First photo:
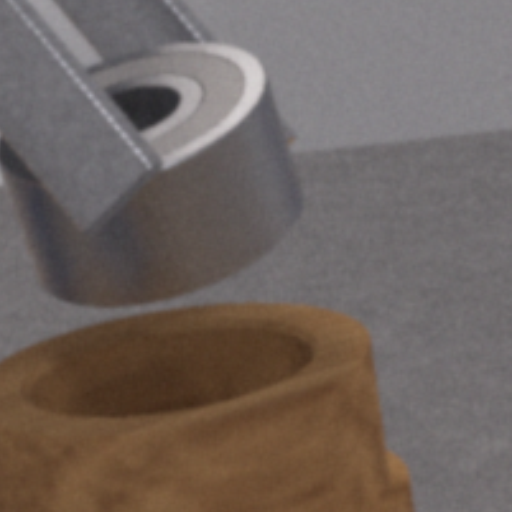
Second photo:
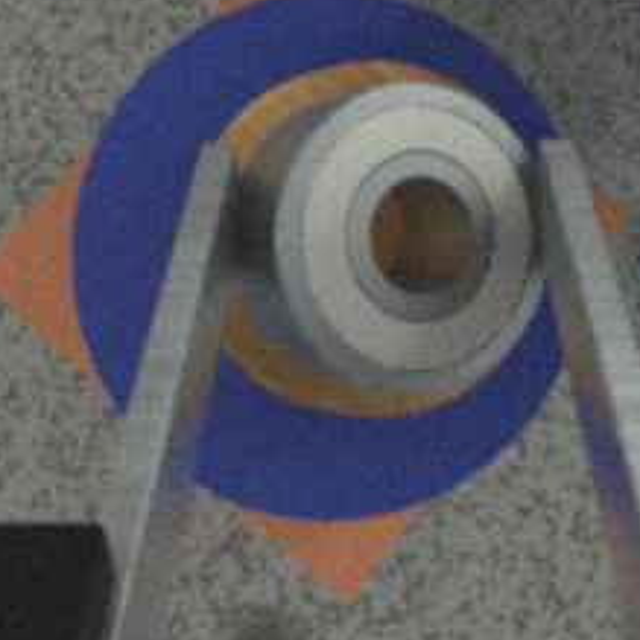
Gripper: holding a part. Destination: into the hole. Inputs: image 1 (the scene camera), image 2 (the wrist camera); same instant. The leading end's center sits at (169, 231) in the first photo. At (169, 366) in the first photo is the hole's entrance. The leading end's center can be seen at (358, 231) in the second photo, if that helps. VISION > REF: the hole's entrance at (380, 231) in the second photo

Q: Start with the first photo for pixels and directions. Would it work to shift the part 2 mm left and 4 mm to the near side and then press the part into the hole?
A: No. Tilt the part's tail end 9 degrees right and 12 degrees to the far side, pivoting on its leading end. Then make that move, and push it straight in.

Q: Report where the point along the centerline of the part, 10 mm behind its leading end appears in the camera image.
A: (141, 147)

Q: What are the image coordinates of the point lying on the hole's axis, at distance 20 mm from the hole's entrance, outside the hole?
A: (141, 177)

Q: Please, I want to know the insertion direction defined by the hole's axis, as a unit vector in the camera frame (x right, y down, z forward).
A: [0.13, 0.97, 0.22]

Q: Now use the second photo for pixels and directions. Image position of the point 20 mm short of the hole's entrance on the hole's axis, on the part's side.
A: (419, 228)

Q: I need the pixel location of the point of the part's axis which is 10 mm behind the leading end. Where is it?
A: (402, 233)

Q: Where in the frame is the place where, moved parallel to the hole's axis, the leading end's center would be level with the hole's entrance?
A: (340, 233)

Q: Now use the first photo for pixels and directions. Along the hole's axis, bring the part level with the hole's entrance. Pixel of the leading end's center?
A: (187, 350)
